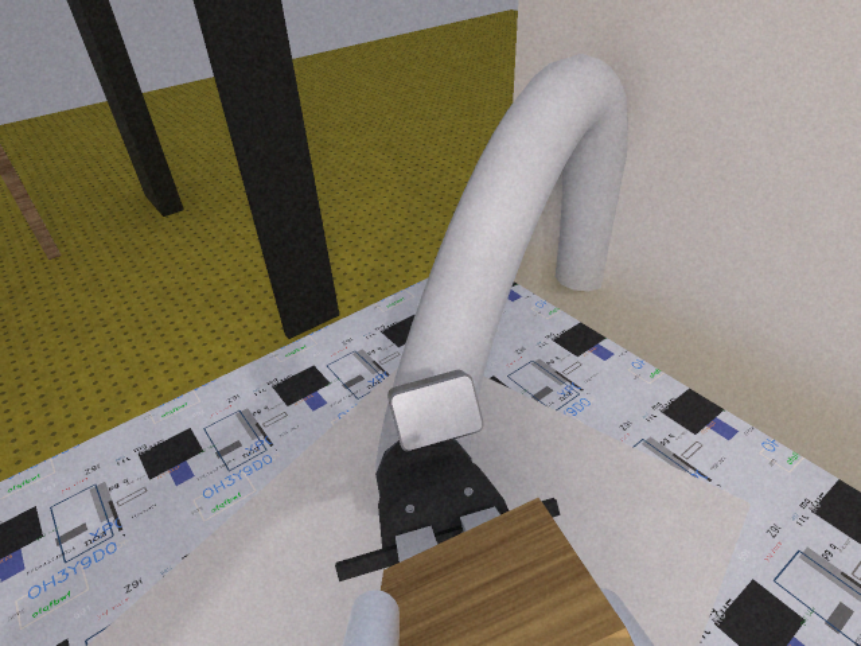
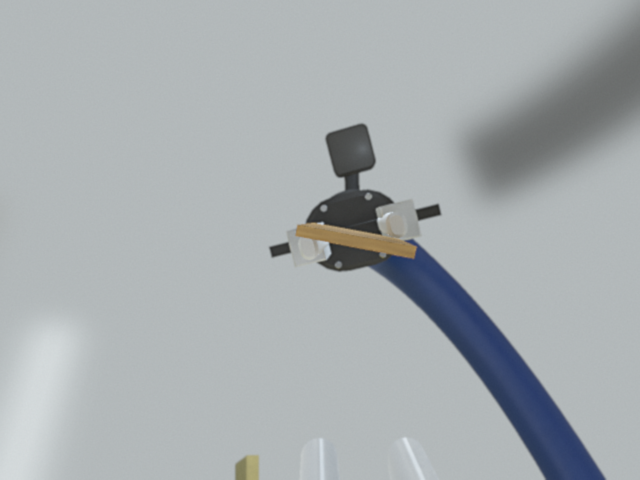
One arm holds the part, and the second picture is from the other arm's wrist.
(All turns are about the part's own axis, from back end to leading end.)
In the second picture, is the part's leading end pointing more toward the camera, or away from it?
Toward

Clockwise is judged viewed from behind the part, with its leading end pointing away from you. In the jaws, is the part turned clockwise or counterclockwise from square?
Counterclockwise

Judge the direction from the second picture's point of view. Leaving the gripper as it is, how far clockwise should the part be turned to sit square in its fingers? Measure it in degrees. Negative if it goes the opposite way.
-25
